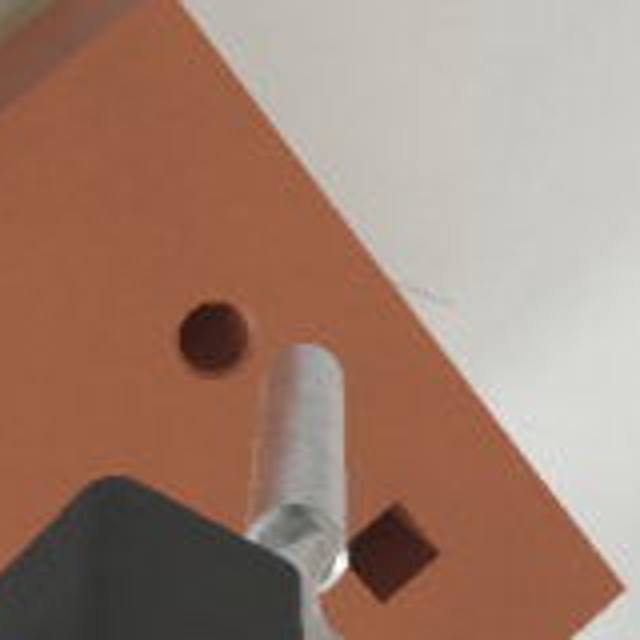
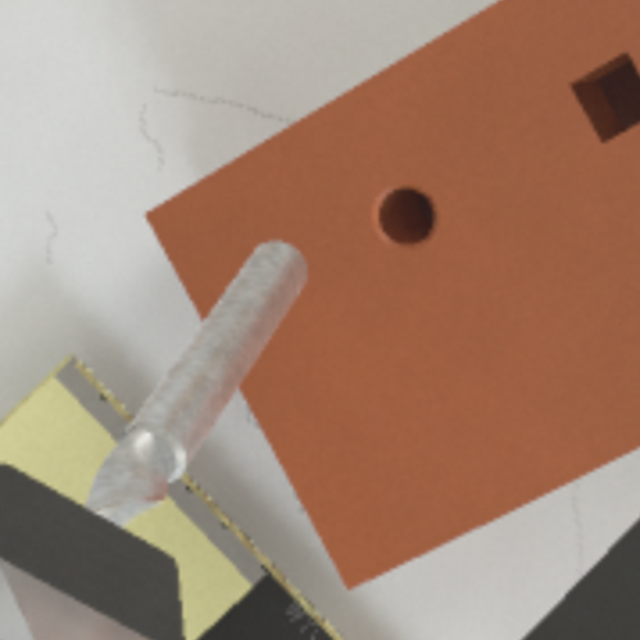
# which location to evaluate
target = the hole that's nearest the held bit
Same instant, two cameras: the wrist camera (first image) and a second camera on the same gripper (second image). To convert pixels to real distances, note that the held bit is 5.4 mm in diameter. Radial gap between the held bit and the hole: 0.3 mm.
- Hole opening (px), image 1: (215, 338)
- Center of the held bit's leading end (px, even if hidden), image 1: (302, 379)
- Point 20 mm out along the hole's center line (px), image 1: (294, 400)
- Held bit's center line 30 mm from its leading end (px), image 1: (295, 538)
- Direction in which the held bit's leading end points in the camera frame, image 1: [0.02, -0.03, 1.00]
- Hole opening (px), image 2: (405, 217)
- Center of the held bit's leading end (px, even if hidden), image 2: (281, 265)
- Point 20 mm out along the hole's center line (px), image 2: (351, 237)
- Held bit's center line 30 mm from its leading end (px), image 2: (162, 439)
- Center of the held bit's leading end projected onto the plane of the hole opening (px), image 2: (366, 232)
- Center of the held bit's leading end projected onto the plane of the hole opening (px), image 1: (188, 293)

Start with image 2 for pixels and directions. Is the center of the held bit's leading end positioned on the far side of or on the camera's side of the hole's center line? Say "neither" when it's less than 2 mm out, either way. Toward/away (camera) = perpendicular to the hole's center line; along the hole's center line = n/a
Far side

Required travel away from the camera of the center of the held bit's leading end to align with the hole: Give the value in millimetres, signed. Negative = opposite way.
-4.5

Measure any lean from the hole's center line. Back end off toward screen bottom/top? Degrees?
Toward screen bottom, 18°

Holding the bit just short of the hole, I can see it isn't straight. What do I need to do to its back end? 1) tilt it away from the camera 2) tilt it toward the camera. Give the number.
2

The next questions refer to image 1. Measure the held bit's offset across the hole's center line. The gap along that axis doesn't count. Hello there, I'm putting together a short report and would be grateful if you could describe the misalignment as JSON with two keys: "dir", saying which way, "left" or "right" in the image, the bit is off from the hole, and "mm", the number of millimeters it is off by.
{"dir": "left", "mm": 2.2}
